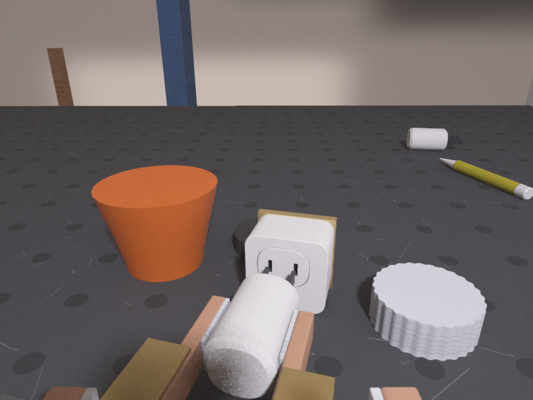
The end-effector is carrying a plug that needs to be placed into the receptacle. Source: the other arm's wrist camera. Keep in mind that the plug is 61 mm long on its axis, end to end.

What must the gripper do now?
It's lined up and straight, so push it straight in.
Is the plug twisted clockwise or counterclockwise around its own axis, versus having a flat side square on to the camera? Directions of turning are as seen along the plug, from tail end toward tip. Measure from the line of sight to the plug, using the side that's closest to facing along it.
Counterclockwise
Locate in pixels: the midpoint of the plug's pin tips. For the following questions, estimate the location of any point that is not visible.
[280, 273]
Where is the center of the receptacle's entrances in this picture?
[282, 267]
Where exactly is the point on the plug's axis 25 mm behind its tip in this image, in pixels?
[266, 306]
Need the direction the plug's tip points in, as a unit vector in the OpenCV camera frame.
[0.27, -0.37, 0.89]
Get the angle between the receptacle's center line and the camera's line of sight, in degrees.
35
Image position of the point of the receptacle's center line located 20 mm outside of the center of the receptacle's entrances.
[272, 292]
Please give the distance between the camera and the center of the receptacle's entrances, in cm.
19.0 cm
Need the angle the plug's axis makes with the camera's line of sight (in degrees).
36
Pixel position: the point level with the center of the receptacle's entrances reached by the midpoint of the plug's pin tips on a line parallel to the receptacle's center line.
[283, 267]
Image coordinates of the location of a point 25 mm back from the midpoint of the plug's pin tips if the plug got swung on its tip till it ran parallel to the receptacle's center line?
[266, 306]
